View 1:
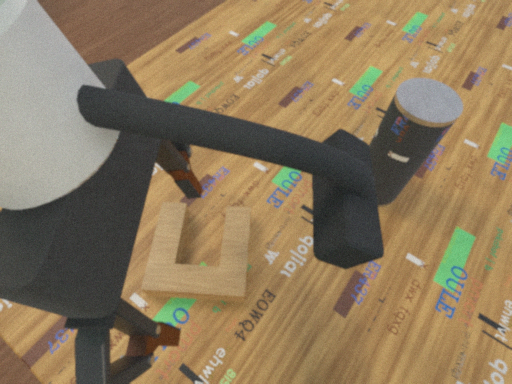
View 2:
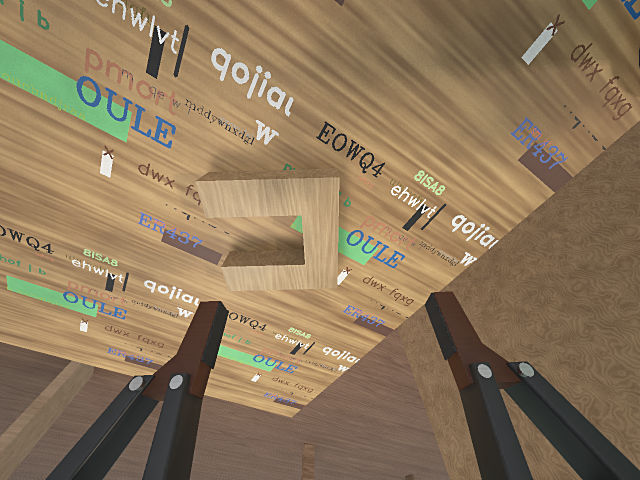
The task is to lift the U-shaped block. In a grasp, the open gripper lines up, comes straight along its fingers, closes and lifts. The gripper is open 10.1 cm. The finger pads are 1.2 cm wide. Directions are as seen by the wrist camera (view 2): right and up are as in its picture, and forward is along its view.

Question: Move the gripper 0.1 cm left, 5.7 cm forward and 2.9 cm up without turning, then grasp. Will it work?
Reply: Yes

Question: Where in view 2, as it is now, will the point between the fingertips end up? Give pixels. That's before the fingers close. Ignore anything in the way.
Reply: (322, 243)

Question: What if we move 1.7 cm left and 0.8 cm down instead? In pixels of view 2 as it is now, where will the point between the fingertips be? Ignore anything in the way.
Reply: (290, 318)

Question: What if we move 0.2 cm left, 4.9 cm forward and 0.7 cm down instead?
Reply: (321, 293)

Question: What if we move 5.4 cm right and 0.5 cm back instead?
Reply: (438, 305)

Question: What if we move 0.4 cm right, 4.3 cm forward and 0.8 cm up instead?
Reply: (330, 274)

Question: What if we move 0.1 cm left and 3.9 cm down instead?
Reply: (322, 381)

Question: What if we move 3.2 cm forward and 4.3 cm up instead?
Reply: (324, 221)

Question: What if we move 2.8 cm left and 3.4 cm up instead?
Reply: (270, 235)

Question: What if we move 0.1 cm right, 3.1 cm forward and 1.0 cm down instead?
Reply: (326, 305)
